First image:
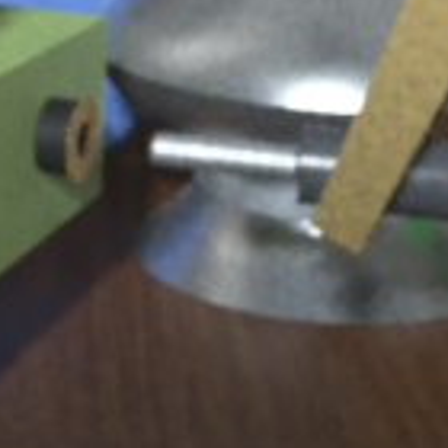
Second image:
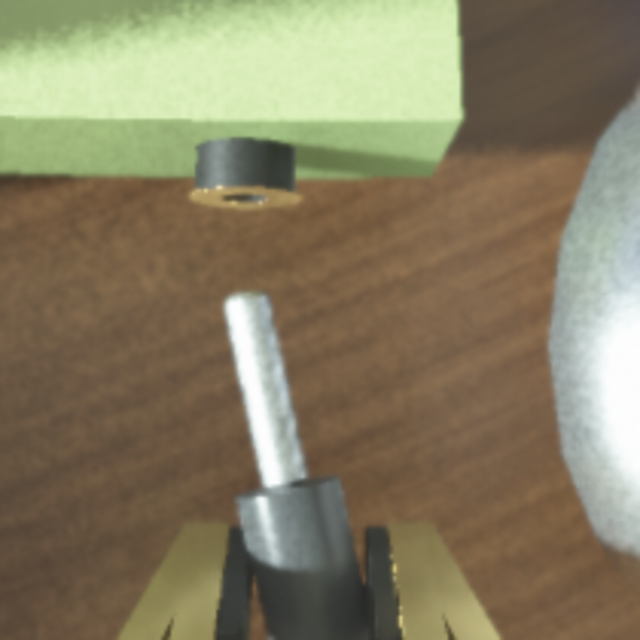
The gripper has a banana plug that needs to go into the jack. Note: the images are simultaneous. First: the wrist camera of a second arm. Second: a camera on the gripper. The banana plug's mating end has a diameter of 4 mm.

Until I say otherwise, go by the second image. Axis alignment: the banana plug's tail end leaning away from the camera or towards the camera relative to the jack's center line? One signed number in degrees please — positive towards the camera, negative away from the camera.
-1
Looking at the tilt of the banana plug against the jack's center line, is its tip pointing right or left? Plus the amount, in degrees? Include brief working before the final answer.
Tip at (245, 294)
30 mm back along its center line: (316, 612)
If it were straight, that would be at (243, 621)
The difference has a component of 73.2 px right
At about 11.38 px/mm, that's 73.2 / 11.38 = 6.4 mm
Its tail end leans asin(6.4 / 30) = 12° that way, so its tip points left
Final answer: left, 12 degrees
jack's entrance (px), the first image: (83, 139)
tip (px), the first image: (152, 148)
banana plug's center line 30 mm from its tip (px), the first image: (400, 175)
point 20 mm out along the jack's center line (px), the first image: (239, 161)
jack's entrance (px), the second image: (245, 197)
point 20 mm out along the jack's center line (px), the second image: (242, 415)
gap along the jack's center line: 8.9 mm
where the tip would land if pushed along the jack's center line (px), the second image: (246, 197)
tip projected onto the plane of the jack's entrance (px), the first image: (83, 138)
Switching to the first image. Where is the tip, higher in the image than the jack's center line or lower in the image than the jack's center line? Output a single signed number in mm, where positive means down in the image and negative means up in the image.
-0.1
